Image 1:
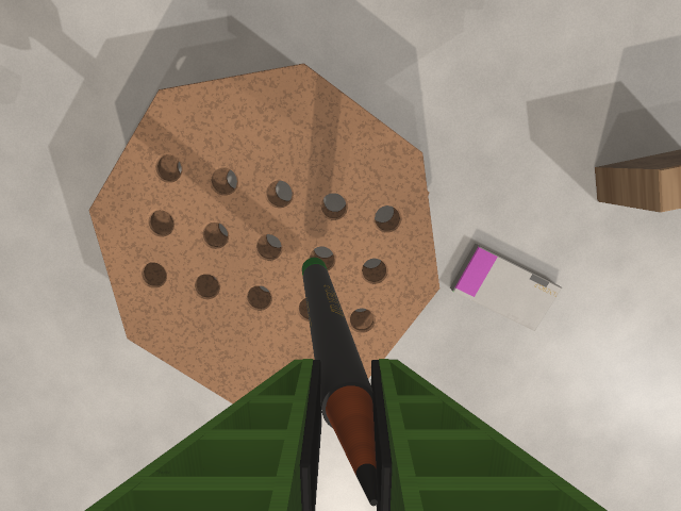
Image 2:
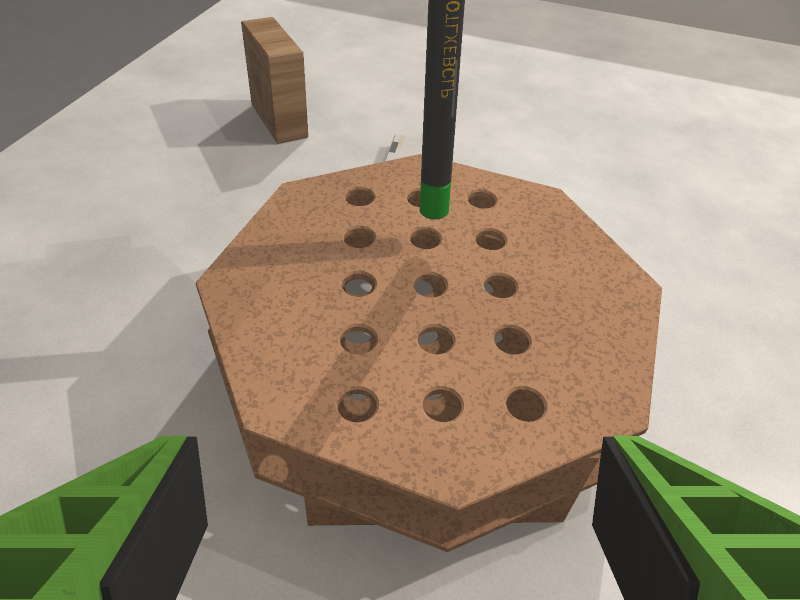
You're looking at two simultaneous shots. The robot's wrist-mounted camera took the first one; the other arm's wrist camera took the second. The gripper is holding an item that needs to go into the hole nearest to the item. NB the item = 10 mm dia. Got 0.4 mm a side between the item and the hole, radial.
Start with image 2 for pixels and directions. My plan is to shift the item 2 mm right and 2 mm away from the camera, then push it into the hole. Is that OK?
Not yet. That move goes the wrong way. Tilt the item's rear end 3° right and 7° towards the camera, pivoting on its leading end. Shift the item 2 mm left and 2 mm away from the camera. Then push it straight in.
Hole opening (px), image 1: [321, 258]
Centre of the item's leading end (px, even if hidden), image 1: [313, 268]
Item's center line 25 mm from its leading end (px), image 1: [318, 285]
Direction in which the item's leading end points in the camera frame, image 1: [-0.13, -0.22, 0.97]
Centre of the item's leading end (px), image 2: [434, 213]
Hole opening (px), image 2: [425, 237]
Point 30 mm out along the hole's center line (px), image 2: [432, 166]
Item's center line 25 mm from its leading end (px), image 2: [438, 144]
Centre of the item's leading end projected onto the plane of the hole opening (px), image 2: [430, 241]
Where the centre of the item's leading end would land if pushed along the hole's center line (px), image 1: [315, 261]
